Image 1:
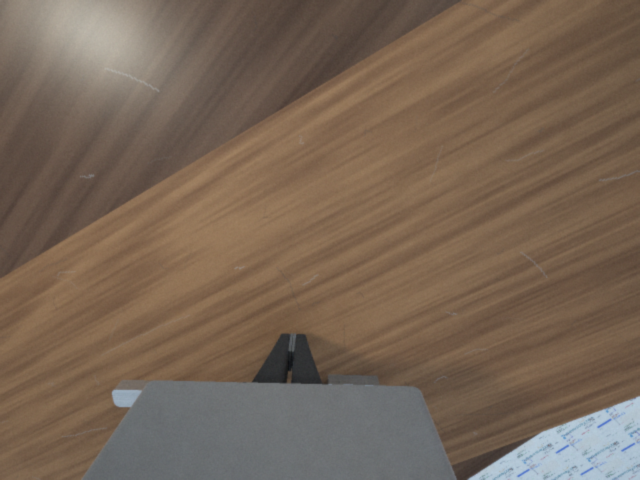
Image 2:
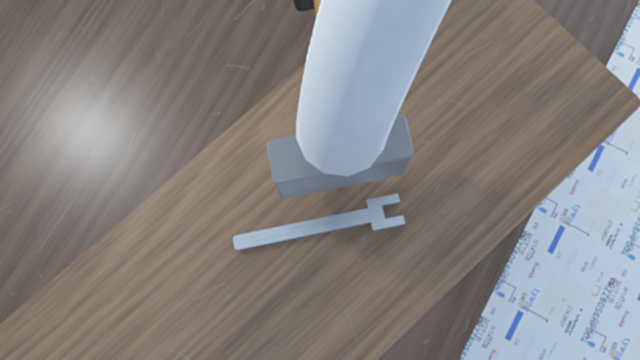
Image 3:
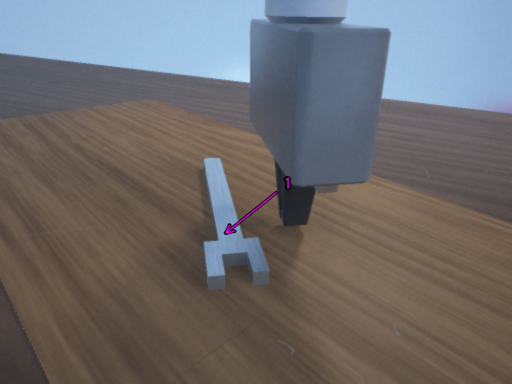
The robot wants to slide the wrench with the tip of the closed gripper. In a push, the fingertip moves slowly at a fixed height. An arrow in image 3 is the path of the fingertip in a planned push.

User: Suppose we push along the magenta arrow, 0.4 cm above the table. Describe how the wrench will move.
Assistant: It slides, and turns clockwise by about 10° (seen from above).
